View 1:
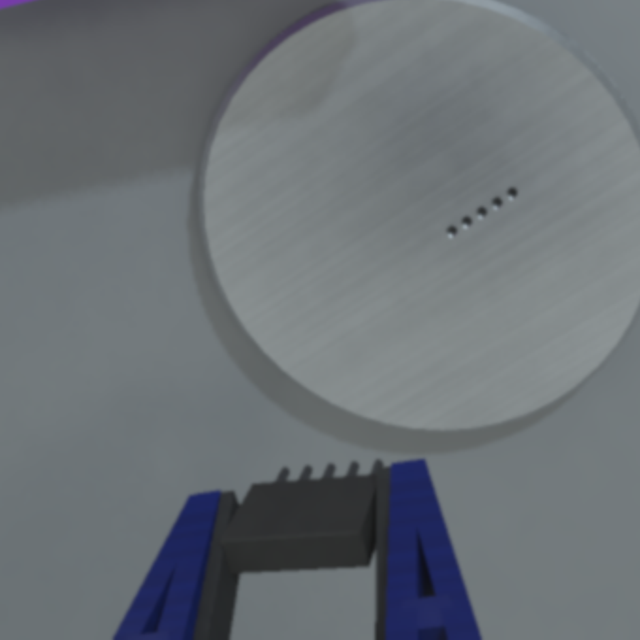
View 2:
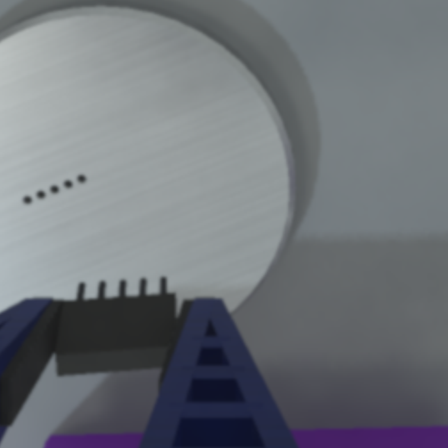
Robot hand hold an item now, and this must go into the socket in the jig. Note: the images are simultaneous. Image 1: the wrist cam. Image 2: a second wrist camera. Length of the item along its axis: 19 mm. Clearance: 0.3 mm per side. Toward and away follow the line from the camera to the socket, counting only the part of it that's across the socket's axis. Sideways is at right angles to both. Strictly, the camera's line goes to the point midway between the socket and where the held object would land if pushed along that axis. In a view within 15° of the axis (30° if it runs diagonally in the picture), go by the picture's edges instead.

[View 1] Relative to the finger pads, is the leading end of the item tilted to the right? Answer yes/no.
yes

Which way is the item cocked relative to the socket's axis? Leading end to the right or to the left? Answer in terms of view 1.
right

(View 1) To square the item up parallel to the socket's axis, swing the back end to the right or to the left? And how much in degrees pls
7° right

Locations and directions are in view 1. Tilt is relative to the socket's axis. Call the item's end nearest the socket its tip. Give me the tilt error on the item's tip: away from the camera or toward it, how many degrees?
Away from the camera, 3°

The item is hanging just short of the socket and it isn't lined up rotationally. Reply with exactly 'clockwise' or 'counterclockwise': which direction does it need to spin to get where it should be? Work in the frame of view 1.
counterclockwise

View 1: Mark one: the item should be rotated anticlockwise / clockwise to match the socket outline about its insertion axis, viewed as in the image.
anticlockwise

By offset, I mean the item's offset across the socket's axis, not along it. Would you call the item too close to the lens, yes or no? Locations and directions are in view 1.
No

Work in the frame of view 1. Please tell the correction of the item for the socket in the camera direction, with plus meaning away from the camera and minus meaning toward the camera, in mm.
-18.7 mm
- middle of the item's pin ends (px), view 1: [331, 467]
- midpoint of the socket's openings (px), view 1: [482, 212]
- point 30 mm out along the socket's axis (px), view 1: [483, 280]
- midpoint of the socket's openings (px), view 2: [54, 189]
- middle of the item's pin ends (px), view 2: [122, 282]
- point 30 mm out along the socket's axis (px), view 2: [22, 257]
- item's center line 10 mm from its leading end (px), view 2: [119, 321]
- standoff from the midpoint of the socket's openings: 57.2 mm
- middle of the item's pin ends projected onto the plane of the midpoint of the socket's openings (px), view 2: [157, 145]
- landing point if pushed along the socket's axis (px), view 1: [372, 287]
